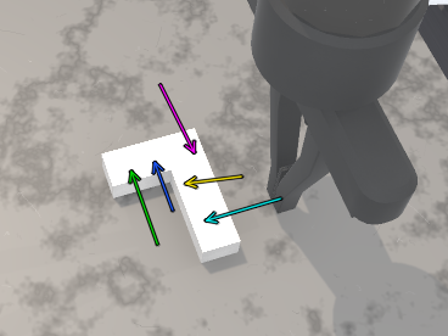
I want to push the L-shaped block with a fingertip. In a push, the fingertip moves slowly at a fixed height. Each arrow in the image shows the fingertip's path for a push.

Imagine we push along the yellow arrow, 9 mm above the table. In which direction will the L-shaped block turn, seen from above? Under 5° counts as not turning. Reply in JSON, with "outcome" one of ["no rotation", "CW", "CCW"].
{"outcome": "no rotation"}
